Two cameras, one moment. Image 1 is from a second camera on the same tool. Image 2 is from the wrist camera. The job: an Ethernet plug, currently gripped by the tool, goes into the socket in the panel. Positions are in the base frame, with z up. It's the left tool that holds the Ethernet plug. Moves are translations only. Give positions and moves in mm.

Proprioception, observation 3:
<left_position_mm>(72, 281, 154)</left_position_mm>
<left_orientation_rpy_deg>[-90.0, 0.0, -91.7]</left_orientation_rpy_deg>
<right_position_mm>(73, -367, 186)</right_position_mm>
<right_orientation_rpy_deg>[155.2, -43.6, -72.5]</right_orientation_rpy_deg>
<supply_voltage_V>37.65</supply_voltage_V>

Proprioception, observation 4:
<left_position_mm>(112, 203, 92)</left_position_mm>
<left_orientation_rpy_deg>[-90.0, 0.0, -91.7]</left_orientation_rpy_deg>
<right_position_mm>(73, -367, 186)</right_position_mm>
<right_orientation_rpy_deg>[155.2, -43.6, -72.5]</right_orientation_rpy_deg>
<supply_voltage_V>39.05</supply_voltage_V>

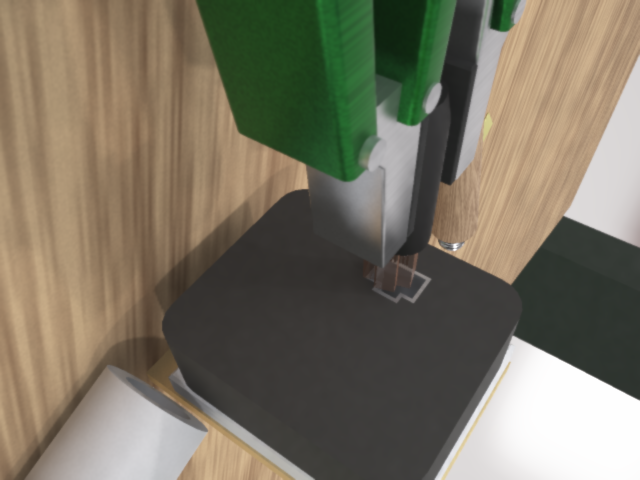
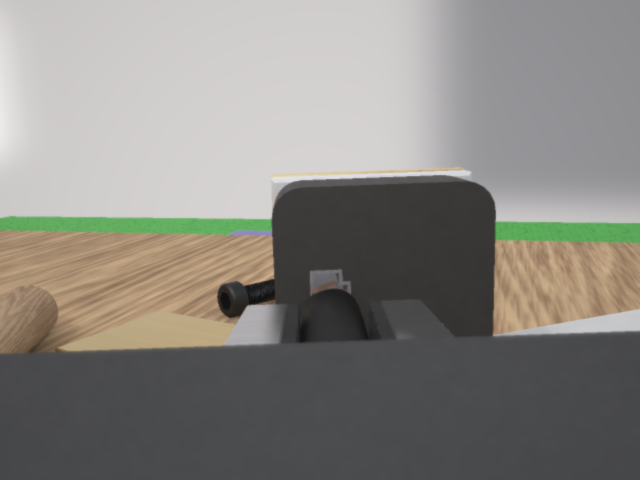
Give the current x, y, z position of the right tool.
(73, -367, 186)

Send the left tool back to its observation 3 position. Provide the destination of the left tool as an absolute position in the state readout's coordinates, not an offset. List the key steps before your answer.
Now at (112, 203, 92)
Move by (-40, 78, 62)
x: 112 - 40 = 72
y: 203 + 78 = 281
z: 92 + 62 = 154
Final answer: (72, 281, 154)
